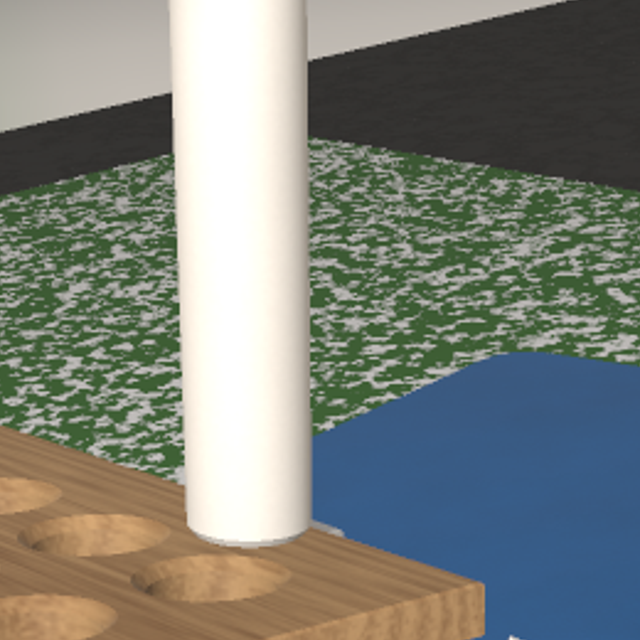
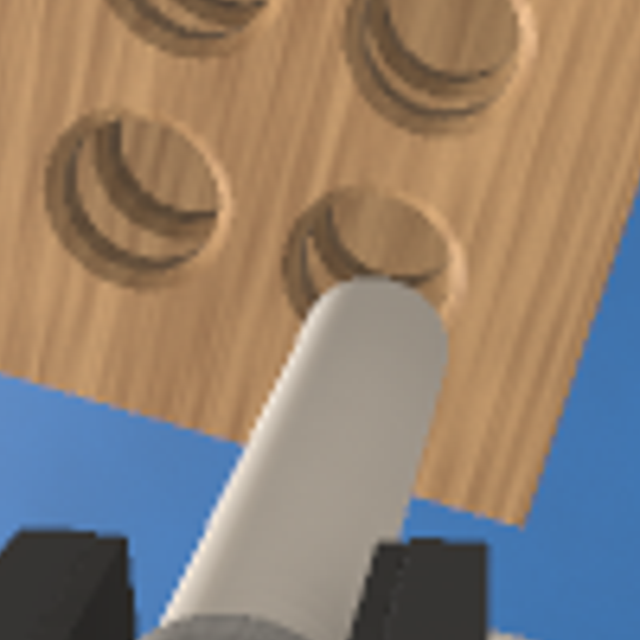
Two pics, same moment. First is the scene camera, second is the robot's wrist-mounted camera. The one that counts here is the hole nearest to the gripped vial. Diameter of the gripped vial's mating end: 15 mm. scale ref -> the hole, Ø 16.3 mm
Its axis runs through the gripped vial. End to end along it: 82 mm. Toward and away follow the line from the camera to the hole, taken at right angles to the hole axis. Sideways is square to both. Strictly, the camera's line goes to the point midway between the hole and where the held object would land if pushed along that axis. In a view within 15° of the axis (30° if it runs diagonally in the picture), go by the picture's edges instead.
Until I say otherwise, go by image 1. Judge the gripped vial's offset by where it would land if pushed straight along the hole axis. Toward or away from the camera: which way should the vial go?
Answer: Away from the camera

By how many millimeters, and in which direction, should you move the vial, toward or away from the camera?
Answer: 2 mm away from the camera

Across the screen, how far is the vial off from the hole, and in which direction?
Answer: 5 mm to the right

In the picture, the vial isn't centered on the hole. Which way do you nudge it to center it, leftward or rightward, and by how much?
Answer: Leftward, 5 mm

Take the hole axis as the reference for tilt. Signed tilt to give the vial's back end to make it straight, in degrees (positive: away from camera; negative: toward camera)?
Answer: +2.5°

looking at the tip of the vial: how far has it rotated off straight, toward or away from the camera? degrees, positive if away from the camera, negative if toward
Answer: +2.5°
